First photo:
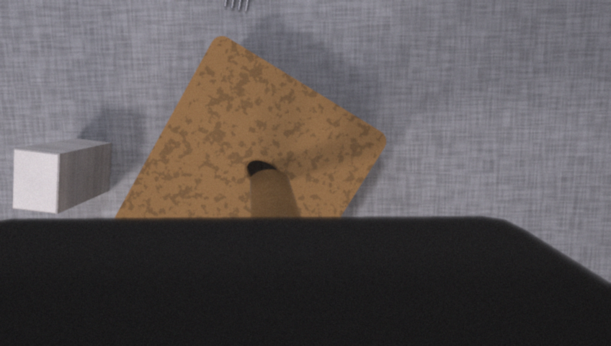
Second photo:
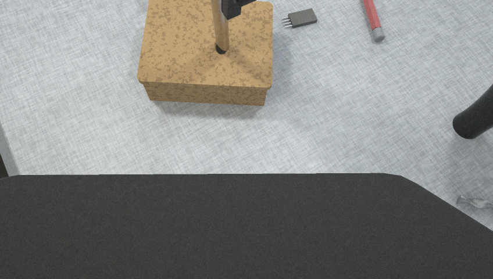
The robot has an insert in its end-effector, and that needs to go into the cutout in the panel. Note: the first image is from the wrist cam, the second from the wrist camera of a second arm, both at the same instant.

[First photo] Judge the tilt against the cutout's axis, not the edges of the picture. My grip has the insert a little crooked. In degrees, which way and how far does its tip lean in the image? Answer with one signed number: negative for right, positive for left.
8°
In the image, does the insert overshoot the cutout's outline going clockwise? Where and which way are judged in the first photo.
No.
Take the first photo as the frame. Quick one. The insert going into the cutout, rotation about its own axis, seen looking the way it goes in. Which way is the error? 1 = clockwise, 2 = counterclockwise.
2
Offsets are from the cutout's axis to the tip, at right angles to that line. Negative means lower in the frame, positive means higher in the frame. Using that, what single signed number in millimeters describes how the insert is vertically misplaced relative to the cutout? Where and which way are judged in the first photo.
-0.9 mm
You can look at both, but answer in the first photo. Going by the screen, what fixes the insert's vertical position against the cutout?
Bring it higher
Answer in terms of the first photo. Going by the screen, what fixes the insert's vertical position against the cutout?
Bring it higher
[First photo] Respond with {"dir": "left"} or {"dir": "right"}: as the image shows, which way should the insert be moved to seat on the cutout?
{"dir": "left"}
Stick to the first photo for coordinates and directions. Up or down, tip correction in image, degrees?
Down 6°
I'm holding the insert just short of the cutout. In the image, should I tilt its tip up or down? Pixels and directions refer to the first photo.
Down
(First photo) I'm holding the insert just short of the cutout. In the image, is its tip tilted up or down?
Up
